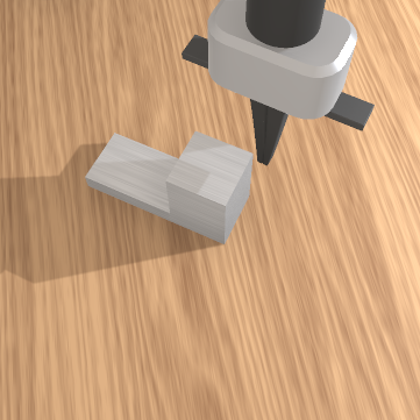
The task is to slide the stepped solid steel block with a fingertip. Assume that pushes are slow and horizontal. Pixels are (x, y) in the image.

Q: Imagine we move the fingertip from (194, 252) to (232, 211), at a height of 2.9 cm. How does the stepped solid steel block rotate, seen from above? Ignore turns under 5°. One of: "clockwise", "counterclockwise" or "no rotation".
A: counterclockwise
